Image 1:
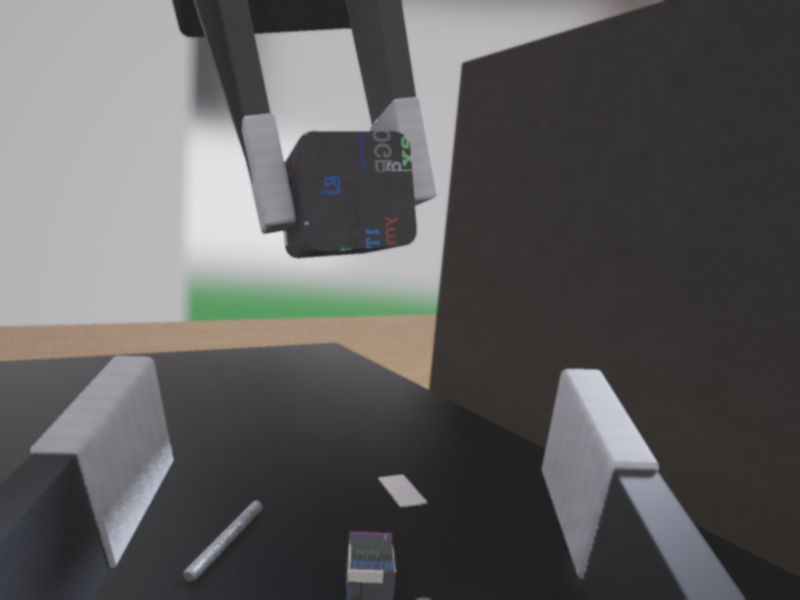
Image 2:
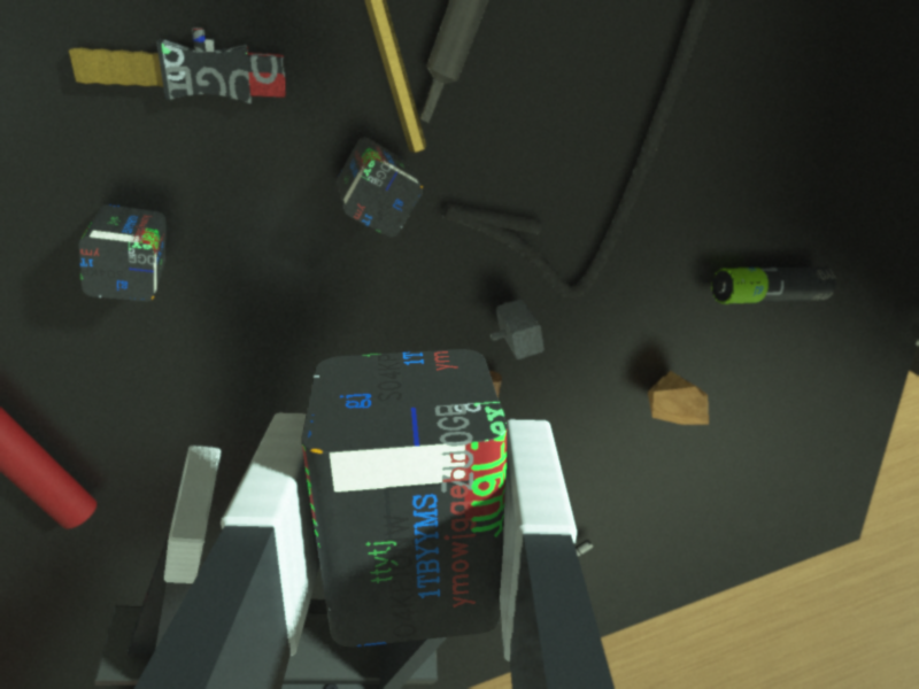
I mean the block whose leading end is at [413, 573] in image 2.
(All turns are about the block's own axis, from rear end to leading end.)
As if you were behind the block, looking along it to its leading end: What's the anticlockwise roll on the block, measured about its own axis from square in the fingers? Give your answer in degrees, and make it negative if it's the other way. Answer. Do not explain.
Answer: 6.4
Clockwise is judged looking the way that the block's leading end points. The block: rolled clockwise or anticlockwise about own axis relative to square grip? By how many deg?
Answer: 6.4° anticlockwise
